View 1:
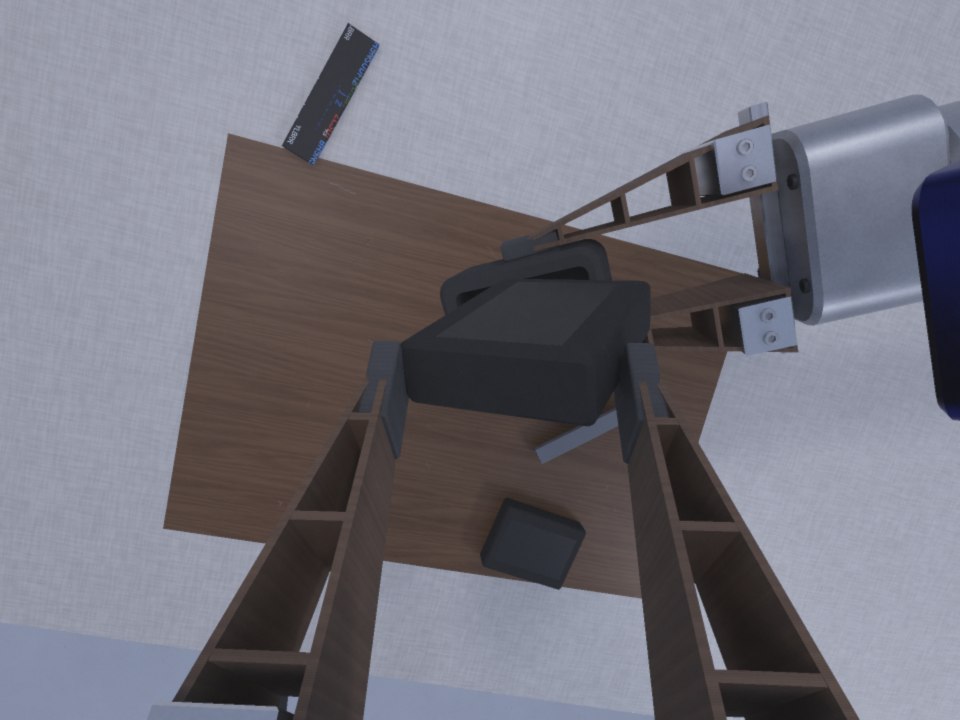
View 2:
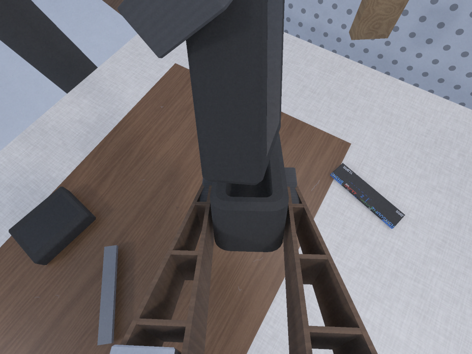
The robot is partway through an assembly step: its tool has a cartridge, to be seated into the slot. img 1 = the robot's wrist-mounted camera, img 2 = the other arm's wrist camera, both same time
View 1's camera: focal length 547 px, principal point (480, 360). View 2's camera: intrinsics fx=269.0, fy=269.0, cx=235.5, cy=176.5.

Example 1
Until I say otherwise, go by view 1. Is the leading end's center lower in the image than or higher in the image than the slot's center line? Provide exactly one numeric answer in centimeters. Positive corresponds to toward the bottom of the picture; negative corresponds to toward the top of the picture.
-0.5

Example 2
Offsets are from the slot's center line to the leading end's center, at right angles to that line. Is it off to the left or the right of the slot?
right

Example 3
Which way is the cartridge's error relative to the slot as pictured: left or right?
Right

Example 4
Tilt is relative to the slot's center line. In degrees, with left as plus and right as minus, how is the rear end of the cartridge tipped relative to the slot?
+10.1°

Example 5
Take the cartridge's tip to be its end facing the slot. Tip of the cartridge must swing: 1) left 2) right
1

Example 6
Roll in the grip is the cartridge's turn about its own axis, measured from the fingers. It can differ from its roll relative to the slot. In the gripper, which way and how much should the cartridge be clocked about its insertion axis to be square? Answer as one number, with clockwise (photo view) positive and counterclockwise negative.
5.7°

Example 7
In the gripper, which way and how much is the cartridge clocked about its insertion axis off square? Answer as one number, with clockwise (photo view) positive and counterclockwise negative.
-5.7°

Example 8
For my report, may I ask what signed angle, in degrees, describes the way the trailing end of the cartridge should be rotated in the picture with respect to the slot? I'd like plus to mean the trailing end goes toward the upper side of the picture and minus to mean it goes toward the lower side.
+5.1°

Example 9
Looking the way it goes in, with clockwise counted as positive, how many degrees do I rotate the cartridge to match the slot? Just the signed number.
-11.1

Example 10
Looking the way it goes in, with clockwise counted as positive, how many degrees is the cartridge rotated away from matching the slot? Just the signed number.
+11.1
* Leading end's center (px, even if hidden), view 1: (572, 304)
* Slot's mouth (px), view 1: (523, 304)
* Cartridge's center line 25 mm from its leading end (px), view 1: (544, 331)
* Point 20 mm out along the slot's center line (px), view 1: (509, 318)
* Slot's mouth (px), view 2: (249, 158)
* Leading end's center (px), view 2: (248, 150)
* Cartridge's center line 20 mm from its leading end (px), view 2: (247, 87)
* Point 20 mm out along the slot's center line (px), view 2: (250, 114)
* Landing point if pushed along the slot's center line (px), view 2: (248, 188)
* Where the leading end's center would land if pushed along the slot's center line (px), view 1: (579, 293)

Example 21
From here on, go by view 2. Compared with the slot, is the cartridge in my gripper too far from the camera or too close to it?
It's too close to the camera.

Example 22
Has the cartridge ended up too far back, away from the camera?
No
